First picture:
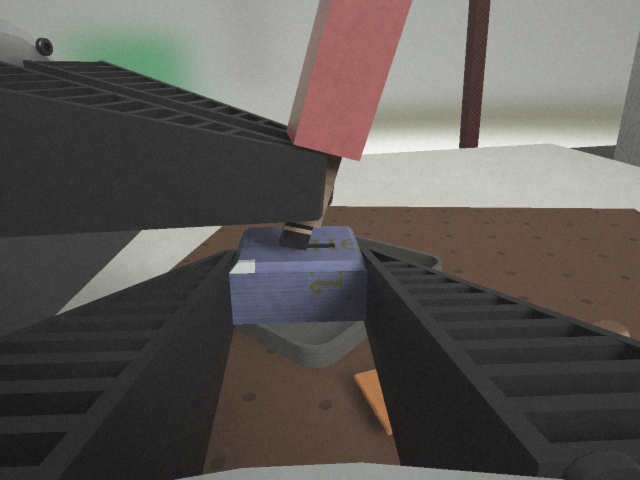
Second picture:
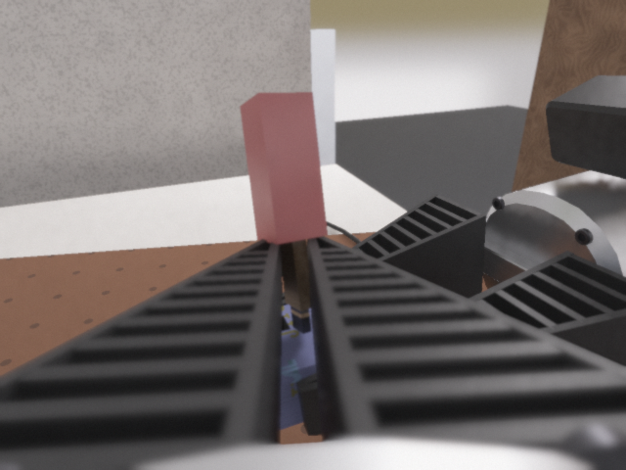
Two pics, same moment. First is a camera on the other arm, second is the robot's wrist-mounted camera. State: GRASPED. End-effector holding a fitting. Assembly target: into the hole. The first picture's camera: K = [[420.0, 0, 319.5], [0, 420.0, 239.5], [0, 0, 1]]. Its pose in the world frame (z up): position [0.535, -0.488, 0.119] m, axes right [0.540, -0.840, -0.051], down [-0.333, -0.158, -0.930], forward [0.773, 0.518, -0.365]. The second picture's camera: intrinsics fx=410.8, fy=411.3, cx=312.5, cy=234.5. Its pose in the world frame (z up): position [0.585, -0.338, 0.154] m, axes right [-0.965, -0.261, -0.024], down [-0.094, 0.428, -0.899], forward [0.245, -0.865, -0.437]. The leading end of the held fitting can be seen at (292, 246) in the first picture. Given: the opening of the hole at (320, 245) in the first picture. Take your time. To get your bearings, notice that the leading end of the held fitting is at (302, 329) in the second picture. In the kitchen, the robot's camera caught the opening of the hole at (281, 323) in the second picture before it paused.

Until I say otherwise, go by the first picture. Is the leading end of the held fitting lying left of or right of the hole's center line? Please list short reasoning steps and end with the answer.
Tip at (292, 246), hole at (320, 245)
Gap along the axis ≈ 1.6 mm
Pushed straight in, it lands at (292, 251)
Its miss has a component of 28.1 px left
Scale that way ≈ 3.82 px/mm
Offset = 28.1 / 3.82 = 7.4 mm
So: left
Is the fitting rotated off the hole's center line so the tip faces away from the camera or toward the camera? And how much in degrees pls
2 degrees away
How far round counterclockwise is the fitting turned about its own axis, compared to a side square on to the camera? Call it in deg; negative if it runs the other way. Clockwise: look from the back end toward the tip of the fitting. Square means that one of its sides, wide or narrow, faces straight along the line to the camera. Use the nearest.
13
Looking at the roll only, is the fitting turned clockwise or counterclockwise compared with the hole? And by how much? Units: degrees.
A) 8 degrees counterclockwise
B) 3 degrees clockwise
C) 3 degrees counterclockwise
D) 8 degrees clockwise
A
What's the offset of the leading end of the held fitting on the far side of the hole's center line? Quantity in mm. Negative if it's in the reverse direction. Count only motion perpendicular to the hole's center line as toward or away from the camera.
-4.0
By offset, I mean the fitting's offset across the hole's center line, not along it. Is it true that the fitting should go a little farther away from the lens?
Yes
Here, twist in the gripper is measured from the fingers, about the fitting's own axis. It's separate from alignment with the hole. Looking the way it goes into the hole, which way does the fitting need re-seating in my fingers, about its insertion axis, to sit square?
Clockwise
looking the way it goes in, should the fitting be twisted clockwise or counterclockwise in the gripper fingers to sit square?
clockwise
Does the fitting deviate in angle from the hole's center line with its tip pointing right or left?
left
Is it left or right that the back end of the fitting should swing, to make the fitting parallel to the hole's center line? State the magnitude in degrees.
16 degrees left
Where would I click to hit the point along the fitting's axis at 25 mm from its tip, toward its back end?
(319, 151)
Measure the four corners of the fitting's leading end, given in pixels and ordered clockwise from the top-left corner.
(278, 241), (304, 246), (306, 250), (279, 245)
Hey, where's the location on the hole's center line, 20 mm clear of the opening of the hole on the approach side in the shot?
(320, 171)
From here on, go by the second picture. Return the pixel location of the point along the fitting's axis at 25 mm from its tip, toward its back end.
(291, 242)
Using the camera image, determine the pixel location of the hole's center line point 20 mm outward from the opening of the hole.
(276, 263)
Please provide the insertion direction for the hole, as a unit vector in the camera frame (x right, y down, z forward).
[0.05, 0.92, 0.39]
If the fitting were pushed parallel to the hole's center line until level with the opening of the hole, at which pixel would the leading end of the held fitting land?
(302, 334)
